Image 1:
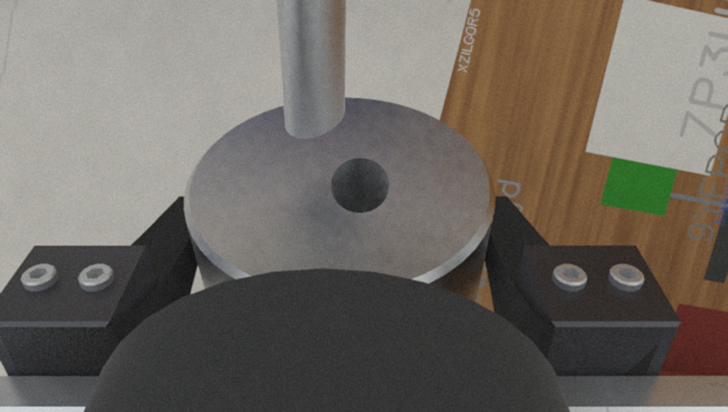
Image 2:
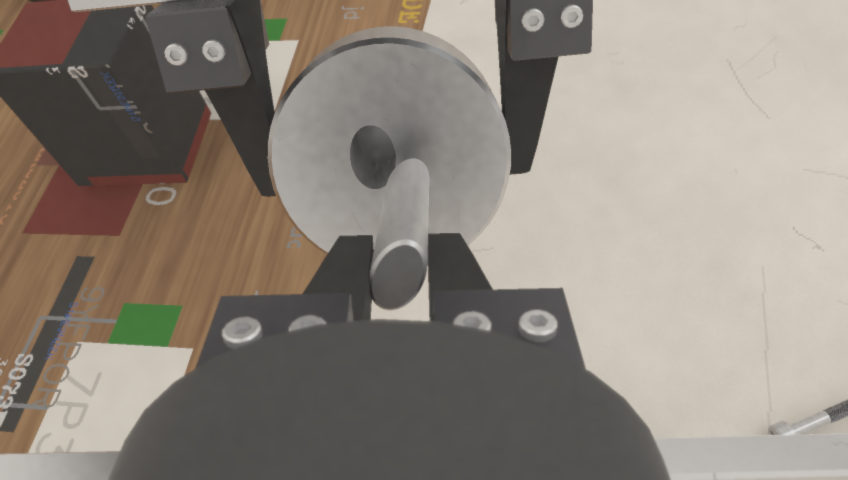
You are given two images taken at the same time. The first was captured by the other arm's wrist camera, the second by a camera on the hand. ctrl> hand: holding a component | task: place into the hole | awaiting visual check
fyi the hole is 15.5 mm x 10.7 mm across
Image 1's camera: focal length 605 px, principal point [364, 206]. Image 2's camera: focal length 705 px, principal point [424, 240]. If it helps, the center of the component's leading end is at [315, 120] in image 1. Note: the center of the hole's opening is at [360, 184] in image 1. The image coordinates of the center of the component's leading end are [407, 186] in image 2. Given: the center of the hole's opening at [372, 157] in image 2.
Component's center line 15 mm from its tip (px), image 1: [313, 40]
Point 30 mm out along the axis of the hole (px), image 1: [359, 31]
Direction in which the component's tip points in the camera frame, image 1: [-0.03, 0.76, 0.65]
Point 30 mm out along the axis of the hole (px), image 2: [364, 201]
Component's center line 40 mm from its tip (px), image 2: [398, 269]
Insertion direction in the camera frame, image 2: [-0.01, -0.39, 0.92]
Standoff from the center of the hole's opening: 11 mm
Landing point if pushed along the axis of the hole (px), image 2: [407, 170]
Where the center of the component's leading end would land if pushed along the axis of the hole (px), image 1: [318, 170]
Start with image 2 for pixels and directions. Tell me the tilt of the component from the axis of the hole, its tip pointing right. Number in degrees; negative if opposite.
1
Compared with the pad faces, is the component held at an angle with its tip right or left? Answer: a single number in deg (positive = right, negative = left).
1
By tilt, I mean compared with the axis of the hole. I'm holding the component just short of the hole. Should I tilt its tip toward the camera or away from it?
Away from the camera.
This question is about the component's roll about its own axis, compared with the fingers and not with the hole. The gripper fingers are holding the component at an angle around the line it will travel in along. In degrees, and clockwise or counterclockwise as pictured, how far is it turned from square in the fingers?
23 degrees, clockwise
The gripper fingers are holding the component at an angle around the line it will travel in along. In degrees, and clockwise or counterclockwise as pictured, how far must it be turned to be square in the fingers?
23 degrees, counterclockwise
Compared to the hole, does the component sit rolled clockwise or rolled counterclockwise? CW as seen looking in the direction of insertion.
Clockwise
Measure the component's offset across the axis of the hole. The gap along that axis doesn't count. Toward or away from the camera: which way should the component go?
Toward the camera
